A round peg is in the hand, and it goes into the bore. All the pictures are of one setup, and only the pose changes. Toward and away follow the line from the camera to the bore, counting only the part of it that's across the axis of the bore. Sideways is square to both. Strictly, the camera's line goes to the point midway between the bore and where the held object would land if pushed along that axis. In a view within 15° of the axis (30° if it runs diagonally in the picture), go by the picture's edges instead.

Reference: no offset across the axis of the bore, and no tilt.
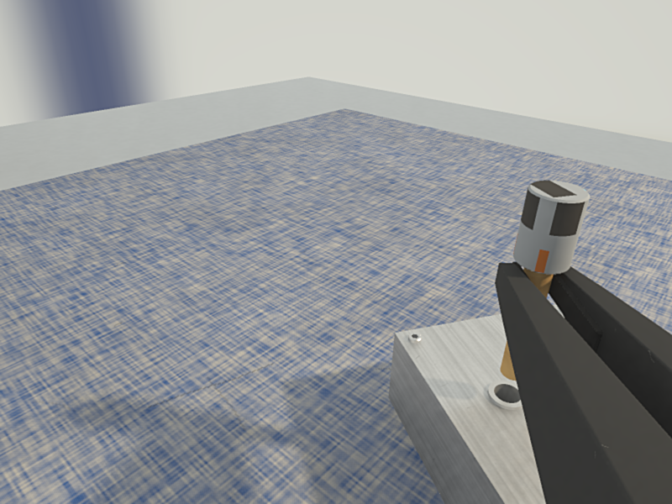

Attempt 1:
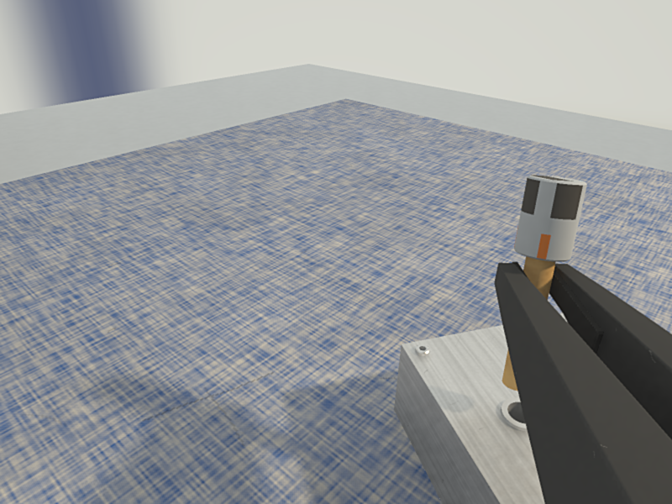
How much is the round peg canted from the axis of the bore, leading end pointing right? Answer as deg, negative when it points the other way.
4
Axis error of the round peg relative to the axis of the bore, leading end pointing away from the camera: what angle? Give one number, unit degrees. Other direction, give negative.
-15
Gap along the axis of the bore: 0.91 cm

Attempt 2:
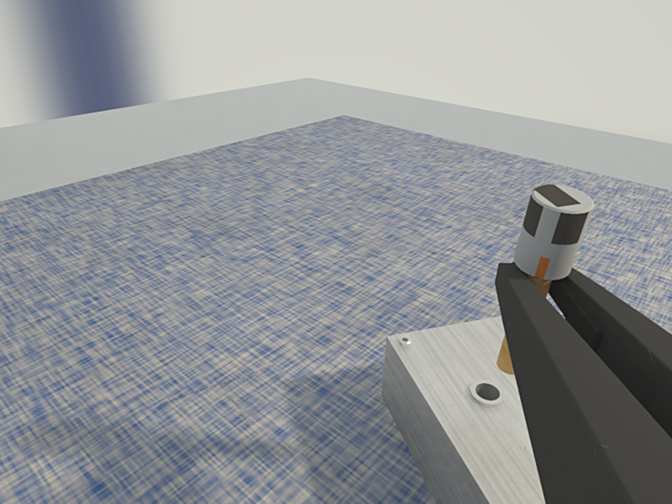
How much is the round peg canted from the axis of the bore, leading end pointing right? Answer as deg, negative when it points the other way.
-3
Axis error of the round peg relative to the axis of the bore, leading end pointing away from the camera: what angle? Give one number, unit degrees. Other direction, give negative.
5
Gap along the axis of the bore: 1.94 cm
